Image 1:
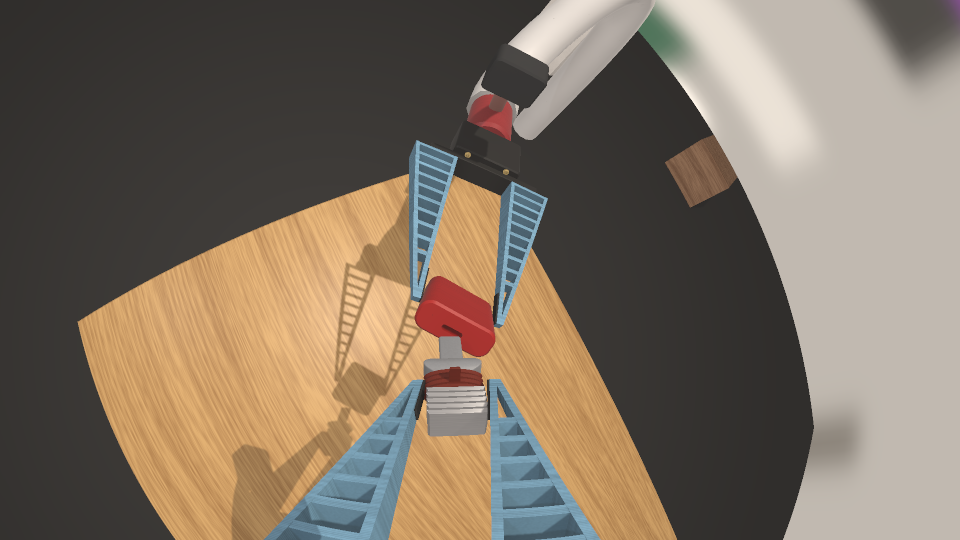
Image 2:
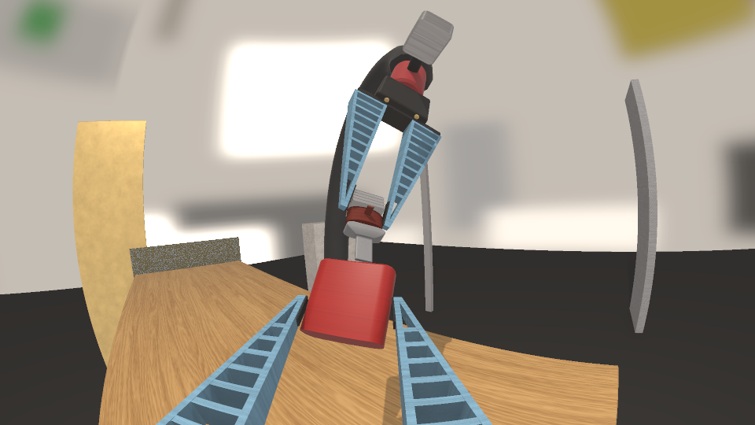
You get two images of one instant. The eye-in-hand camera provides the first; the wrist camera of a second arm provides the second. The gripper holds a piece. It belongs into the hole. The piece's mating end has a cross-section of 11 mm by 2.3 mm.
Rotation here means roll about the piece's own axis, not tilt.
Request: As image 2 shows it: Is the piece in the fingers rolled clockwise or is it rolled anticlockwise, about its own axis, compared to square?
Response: Anticlockwise
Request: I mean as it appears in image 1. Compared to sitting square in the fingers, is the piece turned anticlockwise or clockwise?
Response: Clockwise
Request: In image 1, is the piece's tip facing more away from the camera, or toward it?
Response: Away
